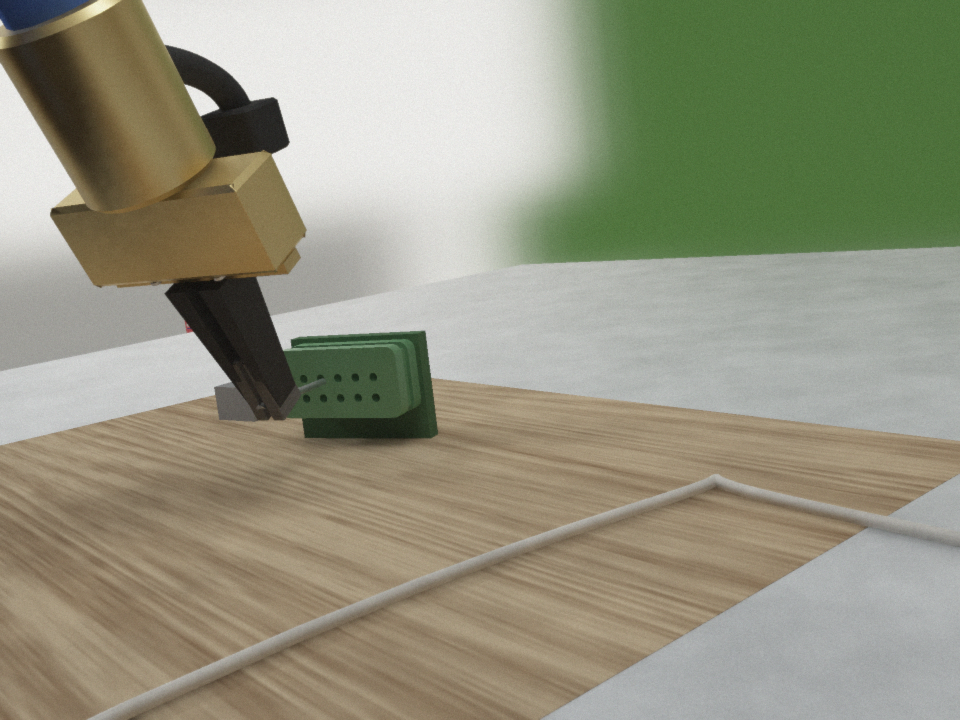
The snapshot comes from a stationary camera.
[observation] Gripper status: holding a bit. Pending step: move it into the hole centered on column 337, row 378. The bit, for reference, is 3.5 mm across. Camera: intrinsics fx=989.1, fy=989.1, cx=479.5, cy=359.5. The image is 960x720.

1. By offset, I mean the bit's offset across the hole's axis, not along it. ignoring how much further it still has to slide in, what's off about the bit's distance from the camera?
it's too far
